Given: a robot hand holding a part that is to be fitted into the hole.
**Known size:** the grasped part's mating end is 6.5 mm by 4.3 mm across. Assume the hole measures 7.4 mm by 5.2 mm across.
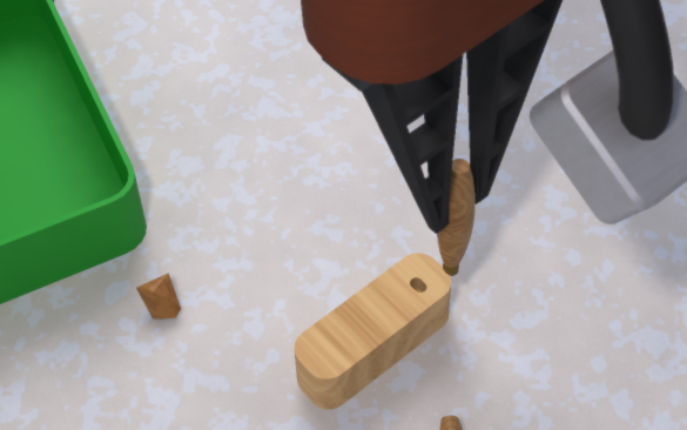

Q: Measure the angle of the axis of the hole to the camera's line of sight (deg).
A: 32.5
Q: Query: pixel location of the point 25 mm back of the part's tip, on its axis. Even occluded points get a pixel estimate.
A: [453, 235]
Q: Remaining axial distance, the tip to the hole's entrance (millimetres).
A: 6.2 mm
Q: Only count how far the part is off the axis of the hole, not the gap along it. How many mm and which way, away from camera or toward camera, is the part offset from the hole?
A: 3.0 mm away from the camera.
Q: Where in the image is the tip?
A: [450, 272]
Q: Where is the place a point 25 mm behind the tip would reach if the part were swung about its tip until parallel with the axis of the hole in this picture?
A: [453, 235]
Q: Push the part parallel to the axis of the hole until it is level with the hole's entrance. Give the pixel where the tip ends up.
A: [449, 280]
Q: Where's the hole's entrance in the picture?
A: [418, 285]
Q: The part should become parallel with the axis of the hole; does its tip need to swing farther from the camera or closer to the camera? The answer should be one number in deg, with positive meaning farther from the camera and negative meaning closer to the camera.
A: -0.4
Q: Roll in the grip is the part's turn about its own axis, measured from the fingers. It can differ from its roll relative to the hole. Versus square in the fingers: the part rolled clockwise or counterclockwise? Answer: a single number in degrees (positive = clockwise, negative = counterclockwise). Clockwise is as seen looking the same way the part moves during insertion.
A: -14.4
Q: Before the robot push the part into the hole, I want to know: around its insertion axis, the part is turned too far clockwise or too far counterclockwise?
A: Too far counterclockwise
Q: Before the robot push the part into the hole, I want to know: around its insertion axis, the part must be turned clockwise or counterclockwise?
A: Clockwise
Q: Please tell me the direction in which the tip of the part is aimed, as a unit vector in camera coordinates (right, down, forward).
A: [0.02, 0.66, 0.75]
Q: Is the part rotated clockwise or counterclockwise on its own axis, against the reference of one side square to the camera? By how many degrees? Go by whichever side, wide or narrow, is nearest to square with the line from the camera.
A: 27.9 deg clockwise
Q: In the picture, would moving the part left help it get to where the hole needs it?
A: Yes
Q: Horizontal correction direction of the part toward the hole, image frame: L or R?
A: L
